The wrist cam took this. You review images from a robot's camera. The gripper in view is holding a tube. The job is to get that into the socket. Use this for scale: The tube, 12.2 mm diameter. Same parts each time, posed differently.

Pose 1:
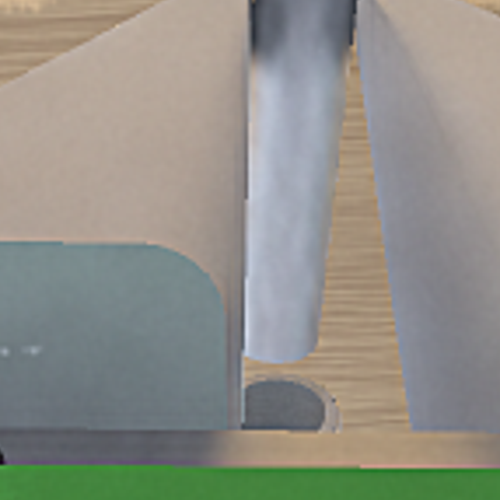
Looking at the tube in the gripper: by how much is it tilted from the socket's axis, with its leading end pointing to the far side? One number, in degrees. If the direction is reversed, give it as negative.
-1
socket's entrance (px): (276, 410)
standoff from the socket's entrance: 9.7 mm

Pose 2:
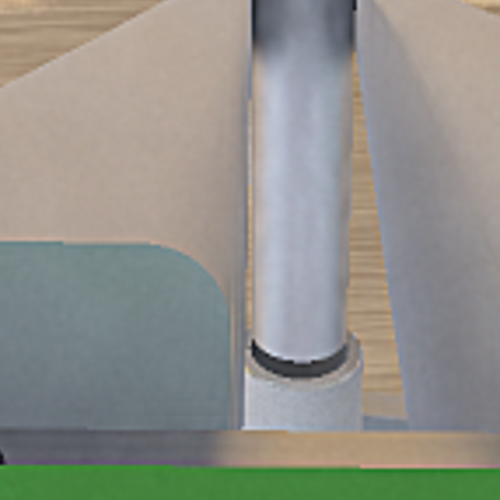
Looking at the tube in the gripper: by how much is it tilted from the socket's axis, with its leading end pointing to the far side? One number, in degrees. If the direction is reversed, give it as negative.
0
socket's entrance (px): (299, 348)
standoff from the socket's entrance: 2.4 mm

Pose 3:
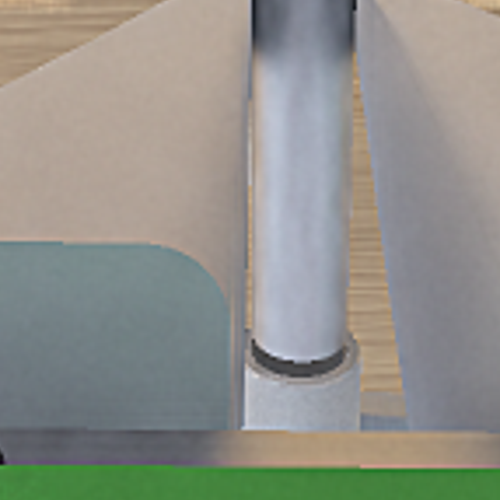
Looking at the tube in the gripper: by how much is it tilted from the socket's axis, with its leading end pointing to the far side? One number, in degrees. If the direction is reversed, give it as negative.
0
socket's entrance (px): (298, 347)
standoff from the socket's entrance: 3.4 mm

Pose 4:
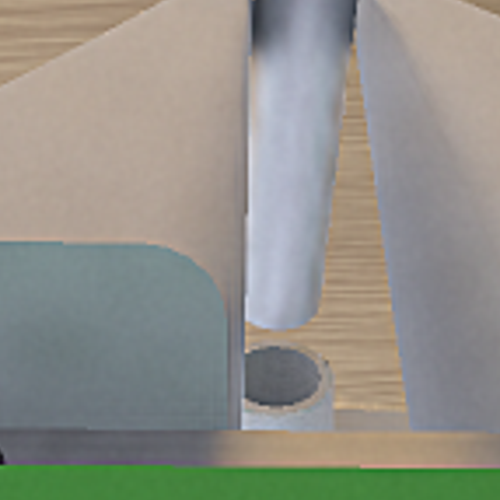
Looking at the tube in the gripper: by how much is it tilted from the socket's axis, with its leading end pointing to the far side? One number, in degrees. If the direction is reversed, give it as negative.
8
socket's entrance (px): (275, 375)
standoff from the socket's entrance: 12.5 mm

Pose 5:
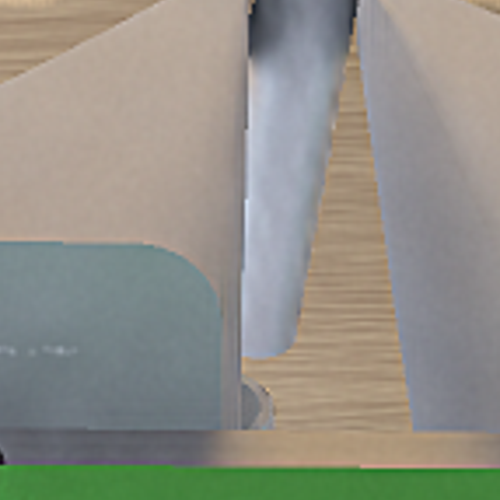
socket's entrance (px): (211, 406)
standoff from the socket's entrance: 11.3 mm

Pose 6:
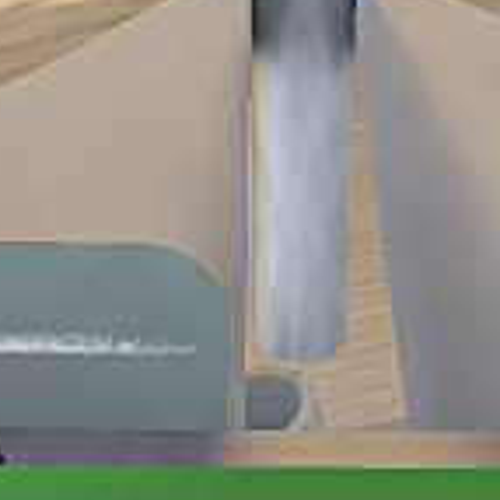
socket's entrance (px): (250, 409)
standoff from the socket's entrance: 1.7 mm

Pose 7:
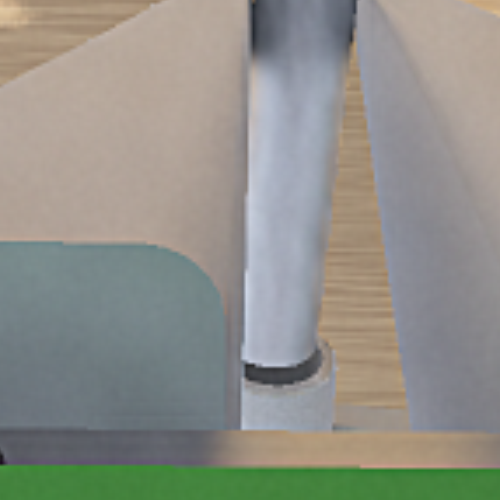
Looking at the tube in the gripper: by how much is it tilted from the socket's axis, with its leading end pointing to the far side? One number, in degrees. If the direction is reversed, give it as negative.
-2
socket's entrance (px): (273, 355)
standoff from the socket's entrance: 3.1 mm
